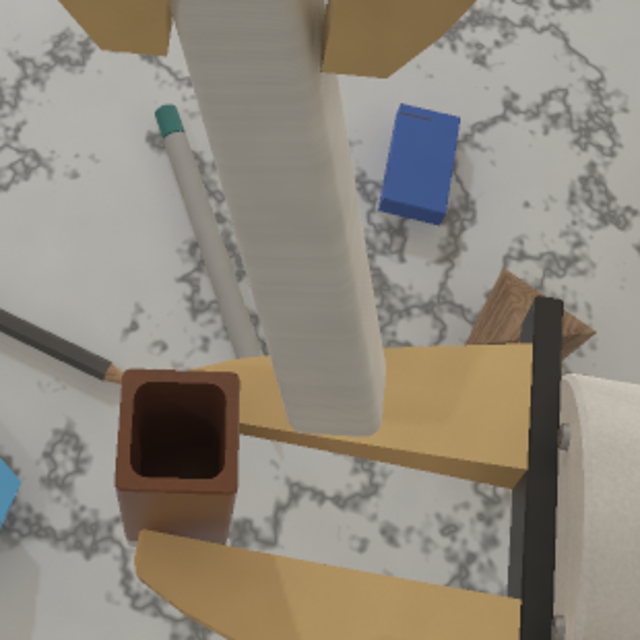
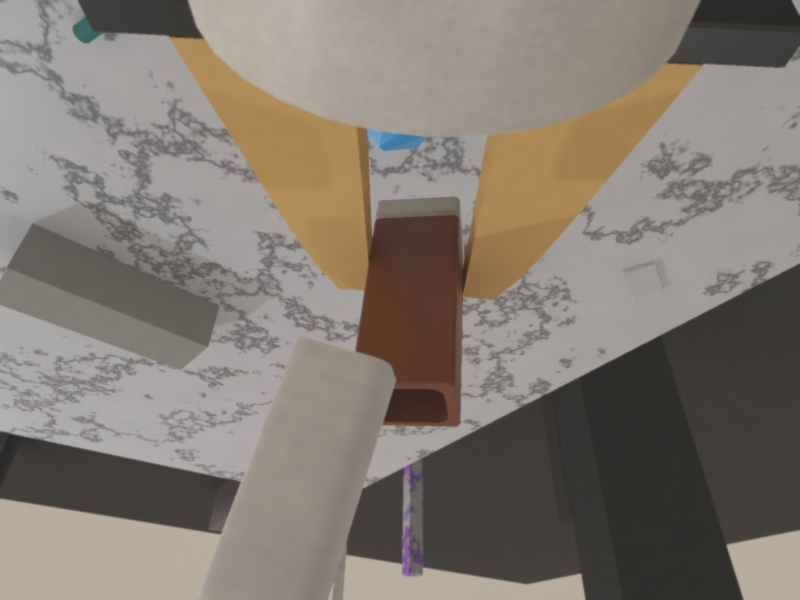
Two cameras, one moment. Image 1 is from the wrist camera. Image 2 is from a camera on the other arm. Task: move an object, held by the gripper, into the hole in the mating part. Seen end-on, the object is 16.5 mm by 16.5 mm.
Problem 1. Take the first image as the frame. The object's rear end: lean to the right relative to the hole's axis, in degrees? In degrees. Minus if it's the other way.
-16
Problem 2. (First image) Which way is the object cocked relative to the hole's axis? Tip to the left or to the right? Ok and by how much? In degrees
16° right
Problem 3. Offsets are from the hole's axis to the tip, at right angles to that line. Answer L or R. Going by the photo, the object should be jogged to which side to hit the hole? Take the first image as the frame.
L
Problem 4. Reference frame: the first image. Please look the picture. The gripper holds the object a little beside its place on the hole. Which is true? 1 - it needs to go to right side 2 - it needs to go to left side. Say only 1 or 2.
2
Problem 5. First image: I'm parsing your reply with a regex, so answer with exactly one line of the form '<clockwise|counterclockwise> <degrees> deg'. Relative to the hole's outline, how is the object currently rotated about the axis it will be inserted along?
clockwise 7 deg
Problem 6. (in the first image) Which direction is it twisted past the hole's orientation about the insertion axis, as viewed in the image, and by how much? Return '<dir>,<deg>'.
clockwise,7
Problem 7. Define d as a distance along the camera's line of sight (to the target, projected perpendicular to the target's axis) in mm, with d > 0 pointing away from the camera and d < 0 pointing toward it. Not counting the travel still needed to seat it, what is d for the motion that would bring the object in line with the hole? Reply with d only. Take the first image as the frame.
-11.6
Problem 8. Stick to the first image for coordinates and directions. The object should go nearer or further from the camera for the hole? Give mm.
Nearer, 11.6 mm.
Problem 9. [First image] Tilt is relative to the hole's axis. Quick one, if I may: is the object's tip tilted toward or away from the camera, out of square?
Toward
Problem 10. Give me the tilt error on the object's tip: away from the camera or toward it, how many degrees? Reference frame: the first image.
Toward the camera, 12°
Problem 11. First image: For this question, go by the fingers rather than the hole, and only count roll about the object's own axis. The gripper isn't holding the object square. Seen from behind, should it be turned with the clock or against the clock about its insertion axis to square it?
It should be turned against the clock.
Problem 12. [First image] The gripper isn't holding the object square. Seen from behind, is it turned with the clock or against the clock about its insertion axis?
It's turned with the clock.
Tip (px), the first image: (337, 392)
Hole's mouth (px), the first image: (178, 429)
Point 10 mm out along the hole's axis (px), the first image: (178, 413)
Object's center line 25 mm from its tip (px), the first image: (319, 310)
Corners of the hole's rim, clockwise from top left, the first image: (134, 380), (227, 384), (224, 479), (128, 476)
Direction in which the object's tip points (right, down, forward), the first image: [0.18, 0.73, 0.66]
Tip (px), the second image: (348, 360)
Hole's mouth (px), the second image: (407, 406)
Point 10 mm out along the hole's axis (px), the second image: (404, 451)
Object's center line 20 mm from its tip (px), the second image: (308, 476)
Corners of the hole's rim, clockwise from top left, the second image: (362, 388), (443, 389), (449, 423), (376, 421)
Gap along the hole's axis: 0.0045 m
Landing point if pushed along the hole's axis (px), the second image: (351, 338)
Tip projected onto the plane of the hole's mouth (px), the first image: (334, 400)
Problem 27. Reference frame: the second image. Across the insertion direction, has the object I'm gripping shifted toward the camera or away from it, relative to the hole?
It has shifted toward the camera.
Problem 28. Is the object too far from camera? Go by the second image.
No
